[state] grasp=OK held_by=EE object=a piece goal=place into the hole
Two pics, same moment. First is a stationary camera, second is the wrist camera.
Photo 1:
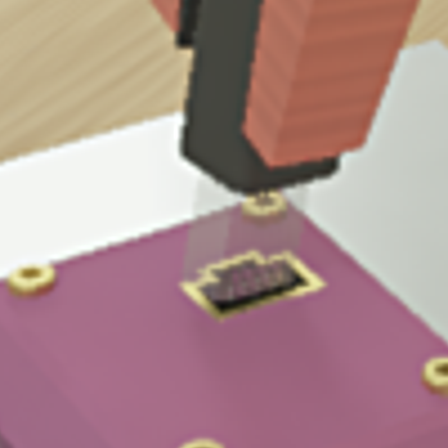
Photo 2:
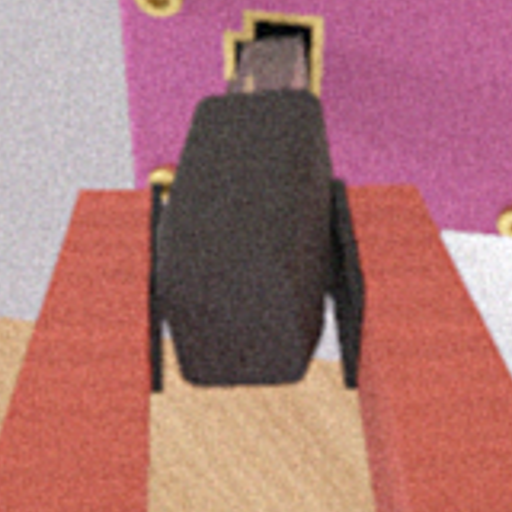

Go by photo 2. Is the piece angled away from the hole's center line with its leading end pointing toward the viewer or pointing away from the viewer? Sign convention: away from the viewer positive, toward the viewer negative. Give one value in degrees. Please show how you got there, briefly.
If it were straight, the piece would be seen about 42° from end-on
It's seen about 31° from end-on
Its tail end leans 42 - 31 = 11° toward the viewer, so its leading end points away from the viewer
Answer: 11
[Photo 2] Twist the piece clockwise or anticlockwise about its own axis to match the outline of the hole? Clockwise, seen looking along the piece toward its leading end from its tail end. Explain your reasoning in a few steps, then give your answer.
Across its leading end, its midline runs from (244, 85) to (318, 79)
Matched to the hole, that would run from (244, 79) to (318, 85)
So it's rolled about 11° anticlockwise
Answer: clockwise
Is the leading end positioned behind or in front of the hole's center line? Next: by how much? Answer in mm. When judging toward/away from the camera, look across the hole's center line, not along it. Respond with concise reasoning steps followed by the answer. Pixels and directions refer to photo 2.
Photo 2: leading end at (281, 82), hole at (282, 61)
Photo 1: leading end at (236, 282), hole at (253, 286)
Let g be the gap along the axis, d the offset away from photo 2's camera, and s the offset to the right in photo 2
s ≈ 0.4 mm
In photo 2 it looks 2.5 mm out along the axis: 0.66 g + 0.76 d = 2.5
In photo 1 it looks 0.6 mm out along the axis: 0.86 g - 0.17 d - 0.49 s = 0.6
Solving: g = 1.3 mm, d = 2.1 mm
Answer: 2.1 mm behind
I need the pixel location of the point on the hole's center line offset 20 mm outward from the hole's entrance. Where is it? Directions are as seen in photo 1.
(248, 135)
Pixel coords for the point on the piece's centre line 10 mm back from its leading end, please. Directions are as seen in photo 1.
(250, 204)
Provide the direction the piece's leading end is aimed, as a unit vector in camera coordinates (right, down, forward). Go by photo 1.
[-0.19, 0.96, 0.22]
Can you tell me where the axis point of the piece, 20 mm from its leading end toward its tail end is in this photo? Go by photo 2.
(261, 180)
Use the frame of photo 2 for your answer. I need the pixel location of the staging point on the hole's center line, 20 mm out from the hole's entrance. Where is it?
(257, 184)
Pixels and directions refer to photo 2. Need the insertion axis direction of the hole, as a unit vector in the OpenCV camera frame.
[0.17, -0.61, 0.78]
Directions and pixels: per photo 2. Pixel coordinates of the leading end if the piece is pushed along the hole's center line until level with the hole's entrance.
(282, 75)
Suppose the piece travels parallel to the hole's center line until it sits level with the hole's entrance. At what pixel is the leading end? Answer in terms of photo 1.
(236, 291)
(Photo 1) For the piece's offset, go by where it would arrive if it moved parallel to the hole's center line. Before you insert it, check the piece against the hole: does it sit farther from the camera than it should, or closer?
Closer
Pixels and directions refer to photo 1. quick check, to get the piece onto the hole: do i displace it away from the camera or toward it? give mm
away from the camera, 1.0 mm
